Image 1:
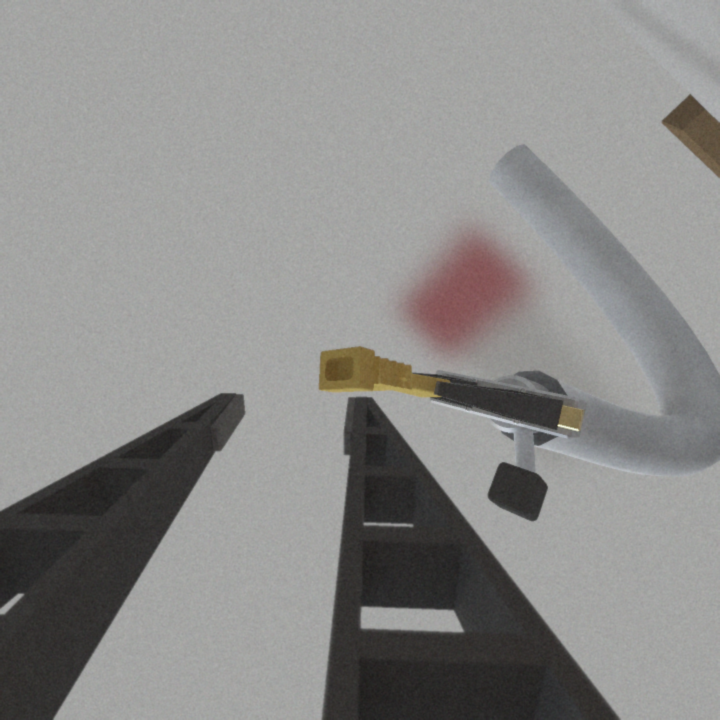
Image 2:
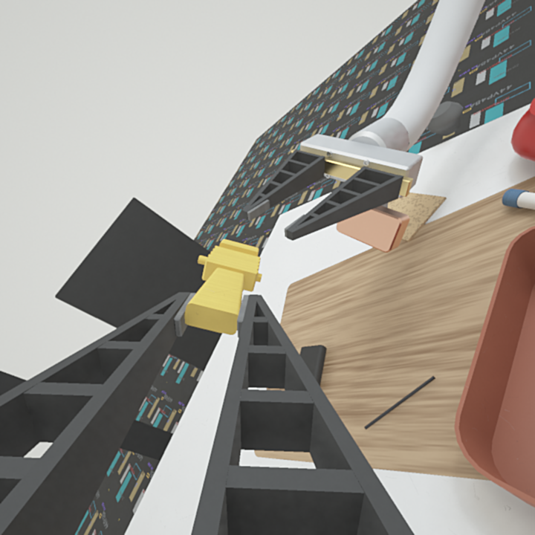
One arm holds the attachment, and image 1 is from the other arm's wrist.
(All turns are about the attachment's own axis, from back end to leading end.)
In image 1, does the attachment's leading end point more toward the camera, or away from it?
toward

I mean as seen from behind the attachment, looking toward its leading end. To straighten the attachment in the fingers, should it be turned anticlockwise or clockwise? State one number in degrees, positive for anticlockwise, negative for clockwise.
14
